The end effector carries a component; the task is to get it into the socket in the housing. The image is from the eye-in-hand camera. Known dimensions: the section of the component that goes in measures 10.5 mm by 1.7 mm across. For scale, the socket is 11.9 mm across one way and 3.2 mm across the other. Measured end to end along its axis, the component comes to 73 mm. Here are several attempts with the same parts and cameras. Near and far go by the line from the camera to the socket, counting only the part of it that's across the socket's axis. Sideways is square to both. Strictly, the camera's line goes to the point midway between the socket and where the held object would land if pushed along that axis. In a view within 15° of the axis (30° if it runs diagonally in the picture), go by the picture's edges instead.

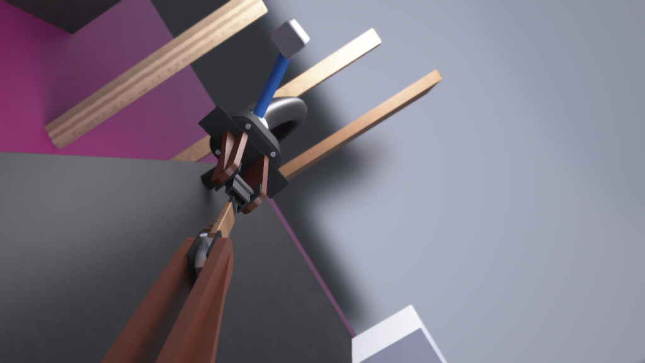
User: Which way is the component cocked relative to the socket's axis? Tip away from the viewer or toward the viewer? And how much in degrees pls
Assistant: Toward, 5°

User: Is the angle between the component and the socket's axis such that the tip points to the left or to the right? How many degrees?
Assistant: Right, 7°

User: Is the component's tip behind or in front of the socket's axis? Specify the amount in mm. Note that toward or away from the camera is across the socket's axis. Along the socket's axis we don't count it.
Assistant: Behind, 0.6 mm

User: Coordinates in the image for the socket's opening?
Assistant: (237, 197)

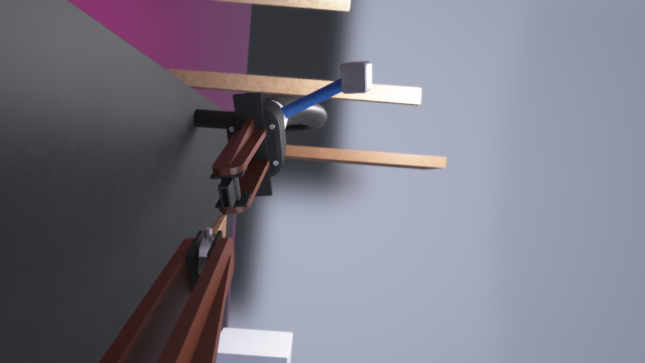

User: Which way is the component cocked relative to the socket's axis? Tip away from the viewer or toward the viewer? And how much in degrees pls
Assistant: Away, 13°

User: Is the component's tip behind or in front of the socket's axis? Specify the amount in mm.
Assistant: Behind, 9.1 mm

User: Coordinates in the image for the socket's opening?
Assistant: (224, 198)

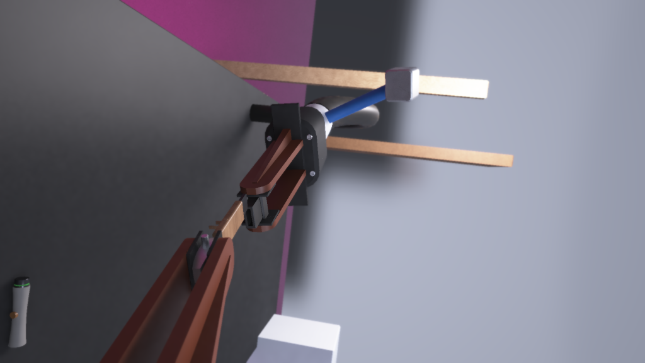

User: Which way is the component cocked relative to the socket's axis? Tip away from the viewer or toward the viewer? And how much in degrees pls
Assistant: Away, 1°

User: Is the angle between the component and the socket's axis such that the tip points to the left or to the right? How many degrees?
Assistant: Left, 2°

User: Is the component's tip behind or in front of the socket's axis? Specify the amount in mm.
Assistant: In front, 9.5 mm

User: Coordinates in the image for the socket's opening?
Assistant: (249, 217)

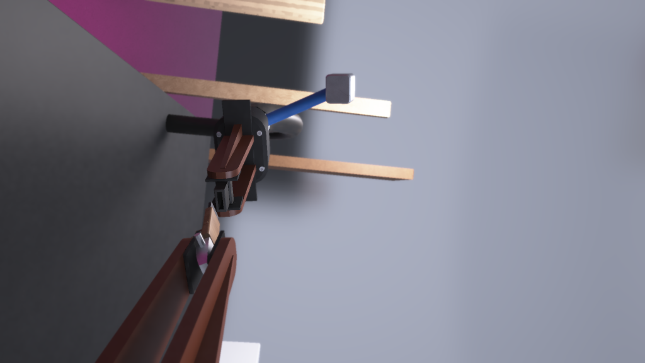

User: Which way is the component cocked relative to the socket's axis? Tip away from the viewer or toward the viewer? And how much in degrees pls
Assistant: Away, 5°

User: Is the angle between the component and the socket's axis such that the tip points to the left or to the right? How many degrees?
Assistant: Left, 6°

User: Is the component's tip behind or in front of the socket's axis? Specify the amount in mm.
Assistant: Behind, 1.7 mm

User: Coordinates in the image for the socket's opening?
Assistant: (220, 200)

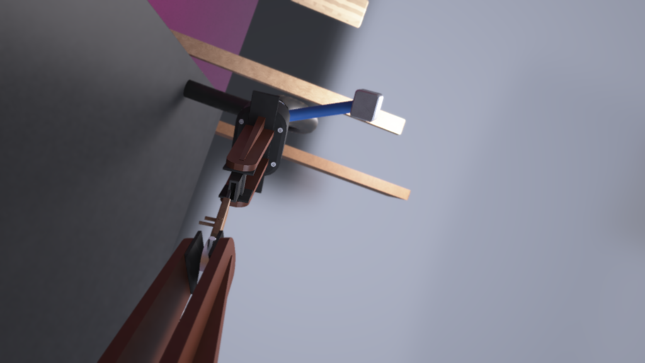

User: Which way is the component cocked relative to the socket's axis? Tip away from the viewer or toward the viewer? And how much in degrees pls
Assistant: Toward, 3°

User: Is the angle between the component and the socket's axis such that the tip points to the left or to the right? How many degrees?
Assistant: Left, 5°

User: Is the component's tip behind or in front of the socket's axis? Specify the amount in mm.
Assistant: In front, 4.7 mm

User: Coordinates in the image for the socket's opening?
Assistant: (232, 191)

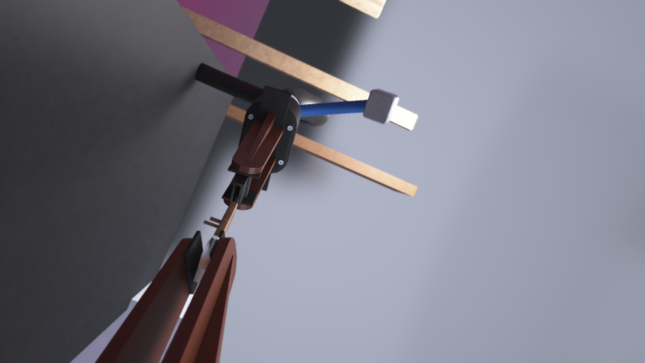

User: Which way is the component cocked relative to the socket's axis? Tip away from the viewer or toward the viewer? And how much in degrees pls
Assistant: Away, 1°

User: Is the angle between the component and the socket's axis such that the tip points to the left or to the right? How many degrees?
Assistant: 0°

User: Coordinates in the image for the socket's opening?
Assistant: (236, 194)
